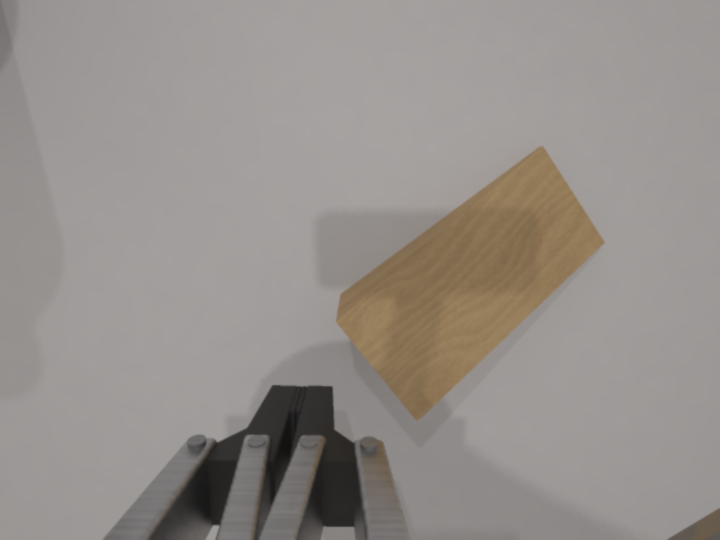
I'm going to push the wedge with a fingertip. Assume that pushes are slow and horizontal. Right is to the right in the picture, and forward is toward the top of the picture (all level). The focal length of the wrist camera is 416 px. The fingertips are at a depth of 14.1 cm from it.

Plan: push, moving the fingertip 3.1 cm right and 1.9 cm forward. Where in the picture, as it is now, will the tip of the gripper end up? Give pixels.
(394, 358)

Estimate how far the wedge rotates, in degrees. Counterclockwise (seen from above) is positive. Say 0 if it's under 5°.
0
